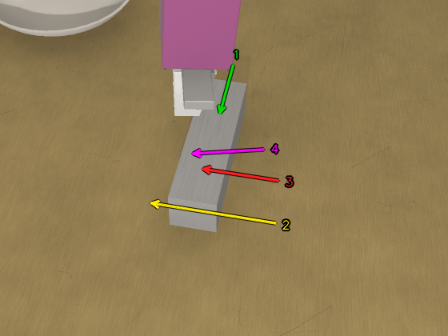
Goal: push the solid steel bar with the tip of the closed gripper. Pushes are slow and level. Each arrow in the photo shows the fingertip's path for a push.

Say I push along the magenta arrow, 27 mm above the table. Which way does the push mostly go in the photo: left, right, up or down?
left

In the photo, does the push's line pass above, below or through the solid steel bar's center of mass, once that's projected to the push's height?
Below it

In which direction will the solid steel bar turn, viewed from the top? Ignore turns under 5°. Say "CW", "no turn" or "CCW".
CW
